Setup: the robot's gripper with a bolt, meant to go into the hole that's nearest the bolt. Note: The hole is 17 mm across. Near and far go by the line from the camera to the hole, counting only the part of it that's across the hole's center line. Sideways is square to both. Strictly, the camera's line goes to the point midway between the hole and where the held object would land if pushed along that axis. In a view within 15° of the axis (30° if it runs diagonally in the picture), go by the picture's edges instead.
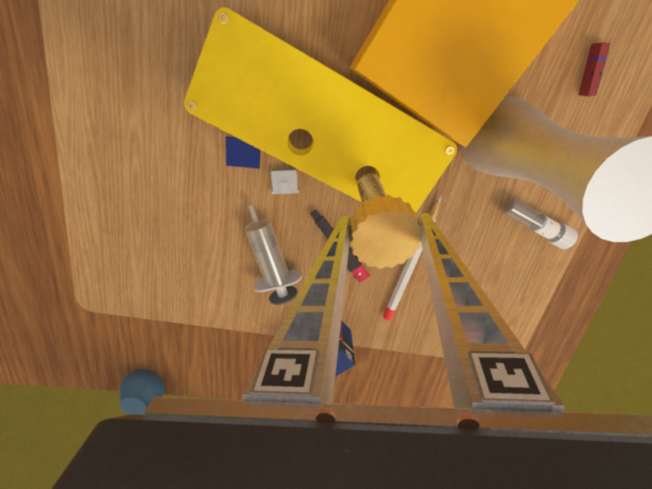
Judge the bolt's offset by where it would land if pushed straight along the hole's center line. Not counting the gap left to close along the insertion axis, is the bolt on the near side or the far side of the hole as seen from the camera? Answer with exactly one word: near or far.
far
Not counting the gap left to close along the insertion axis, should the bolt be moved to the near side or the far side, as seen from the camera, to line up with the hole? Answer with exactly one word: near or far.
near
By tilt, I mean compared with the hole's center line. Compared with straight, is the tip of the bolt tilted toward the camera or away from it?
The tip is tilted 11.3° toward the camera.
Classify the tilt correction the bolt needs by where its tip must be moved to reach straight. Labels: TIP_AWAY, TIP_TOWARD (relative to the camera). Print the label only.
TIP_AWAY
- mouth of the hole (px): (367, 178)
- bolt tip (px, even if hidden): (369, 184)
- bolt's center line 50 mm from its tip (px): (382, 226)
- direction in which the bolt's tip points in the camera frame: [-0.06, -0.61, 0.79]
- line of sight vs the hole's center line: 17.2°
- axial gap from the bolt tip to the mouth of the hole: 8.4 mm
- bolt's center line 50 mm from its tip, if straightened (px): (380, 210)
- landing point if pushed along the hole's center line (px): (367, 180)
